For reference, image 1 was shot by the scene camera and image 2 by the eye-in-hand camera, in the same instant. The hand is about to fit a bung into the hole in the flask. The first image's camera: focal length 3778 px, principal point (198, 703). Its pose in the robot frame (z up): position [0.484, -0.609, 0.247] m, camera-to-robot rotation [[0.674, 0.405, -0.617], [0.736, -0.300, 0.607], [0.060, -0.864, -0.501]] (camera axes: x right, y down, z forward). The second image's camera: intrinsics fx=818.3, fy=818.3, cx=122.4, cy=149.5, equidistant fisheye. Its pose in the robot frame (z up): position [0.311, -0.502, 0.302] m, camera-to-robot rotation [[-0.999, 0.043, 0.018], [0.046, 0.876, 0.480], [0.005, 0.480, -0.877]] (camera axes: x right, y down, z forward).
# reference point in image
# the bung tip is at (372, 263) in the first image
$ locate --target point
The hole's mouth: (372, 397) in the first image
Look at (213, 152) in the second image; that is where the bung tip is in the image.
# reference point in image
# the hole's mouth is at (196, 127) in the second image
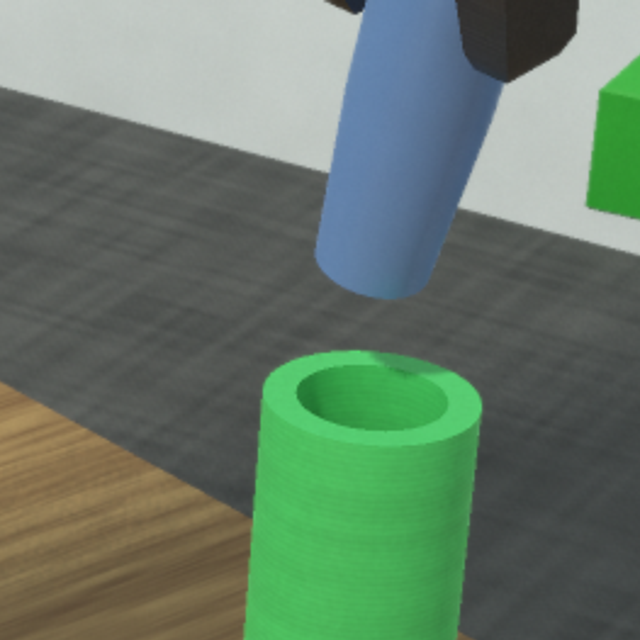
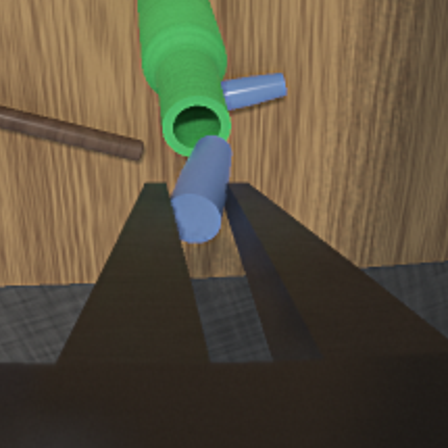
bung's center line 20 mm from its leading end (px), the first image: (433, 52)
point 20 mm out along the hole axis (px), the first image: (393, 165)
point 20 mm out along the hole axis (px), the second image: (204, 166)
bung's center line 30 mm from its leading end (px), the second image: (193, 216)
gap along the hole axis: 10 mm
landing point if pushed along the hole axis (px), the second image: (209, 133)
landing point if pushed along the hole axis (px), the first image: (361, 377)
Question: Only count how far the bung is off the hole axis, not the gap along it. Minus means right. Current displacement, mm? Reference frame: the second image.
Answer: -3 mm
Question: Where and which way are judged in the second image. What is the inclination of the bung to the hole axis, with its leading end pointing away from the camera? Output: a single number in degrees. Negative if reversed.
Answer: 4
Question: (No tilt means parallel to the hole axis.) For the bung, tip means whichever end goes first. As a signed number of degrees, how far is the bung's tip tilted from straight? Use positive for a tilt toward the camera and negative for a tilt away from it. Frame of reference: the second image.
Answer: -4°
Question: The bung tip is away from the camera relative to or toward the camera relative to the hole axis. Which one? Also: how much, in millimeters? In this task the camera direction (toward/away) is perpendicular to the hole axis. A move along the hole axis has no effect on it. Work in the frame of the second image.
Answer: away, 2 mm
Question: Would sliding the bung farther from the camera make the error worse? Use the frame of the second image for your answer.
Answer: Yes
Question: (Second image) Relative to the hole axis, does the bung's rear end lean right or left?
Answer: left
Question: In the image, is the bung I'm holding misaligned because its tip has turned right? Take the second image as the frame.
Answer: Yes
